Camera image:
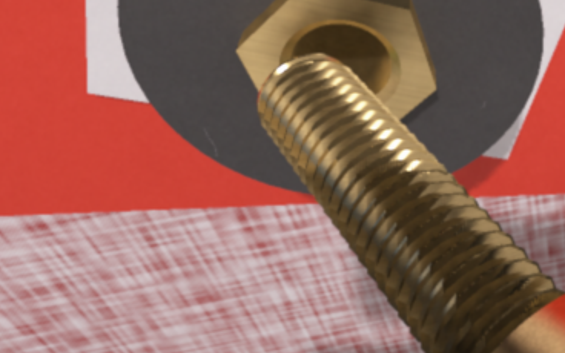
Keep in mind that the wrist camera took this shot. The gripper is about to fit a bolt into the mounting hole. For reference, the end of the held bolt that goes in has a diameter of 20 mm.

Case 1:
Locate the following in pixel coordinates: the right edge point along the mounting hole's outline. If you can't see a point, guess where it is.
(390, 78)

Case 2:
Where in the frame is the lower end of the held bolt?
(305, 95)

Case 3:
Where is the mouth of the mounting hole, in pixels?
(341, 70)

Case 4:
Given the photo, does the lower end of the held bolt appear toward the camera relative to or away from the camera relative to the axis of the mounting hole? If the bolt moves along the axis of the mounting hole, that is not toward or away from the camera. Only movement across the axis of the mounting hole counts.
Away

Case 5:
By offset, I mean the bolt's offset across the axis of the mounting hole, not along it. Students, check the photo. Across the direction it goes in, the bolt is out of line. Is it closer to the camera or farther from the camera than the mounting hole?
Farther

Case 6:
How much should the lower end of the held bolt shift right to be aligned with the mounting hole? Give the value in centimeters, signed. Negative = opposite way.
0.61

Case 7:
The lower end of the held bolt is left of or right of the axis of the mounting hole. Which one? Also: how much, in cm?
Left, 0.61 cm

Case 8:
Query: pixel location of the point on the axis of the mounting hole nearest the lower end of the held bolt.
(339, 90)

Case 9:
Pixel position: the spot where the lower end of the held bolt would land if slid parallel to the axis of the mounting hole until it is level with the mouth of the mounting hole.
(309, 75)

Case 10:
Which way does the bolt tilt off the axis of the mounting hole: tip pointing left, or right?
Left

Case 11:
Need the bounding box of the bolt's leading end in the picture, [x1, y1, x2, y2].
[259, 55, 348, 133]
